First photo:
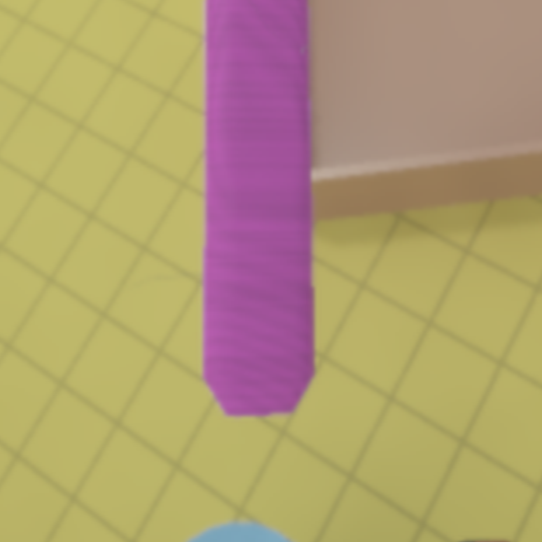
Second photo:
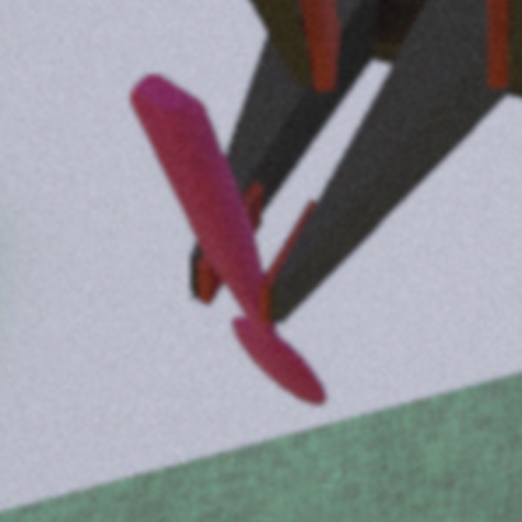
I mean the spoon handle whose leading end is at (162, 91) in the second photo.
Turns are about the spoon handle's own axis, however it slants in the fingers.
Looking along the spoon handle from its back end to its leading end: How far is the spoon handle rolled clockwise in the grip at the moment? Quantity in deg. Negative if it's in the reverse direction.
-18
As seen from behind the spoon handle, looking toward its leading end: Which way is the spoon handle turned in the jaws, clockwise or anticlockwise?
anticlockwise
